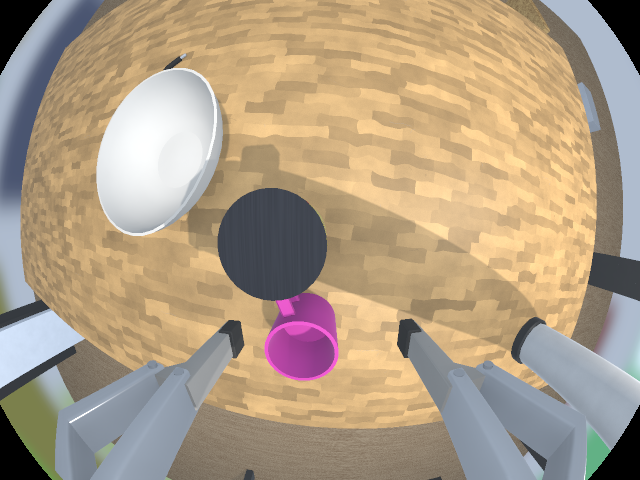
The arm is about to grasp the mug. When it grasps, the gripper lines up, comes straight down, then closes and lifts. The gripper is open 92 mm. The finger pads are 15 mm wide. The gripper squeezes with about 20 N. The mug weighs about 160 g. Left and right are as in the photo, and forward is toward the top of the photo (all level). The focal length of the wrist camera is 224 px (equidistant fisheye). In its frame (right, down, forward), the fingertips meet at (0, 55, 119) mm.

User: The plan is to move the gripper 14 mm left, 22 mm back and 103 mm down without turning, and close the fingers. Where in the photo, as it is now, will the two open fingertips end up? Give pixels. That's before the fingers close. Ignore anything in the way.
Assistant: (265, 304) and (353, 304)

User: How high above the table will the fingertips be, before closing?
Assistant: 32 mm

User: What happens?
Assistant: It's held firmly, and lifts cleanly.
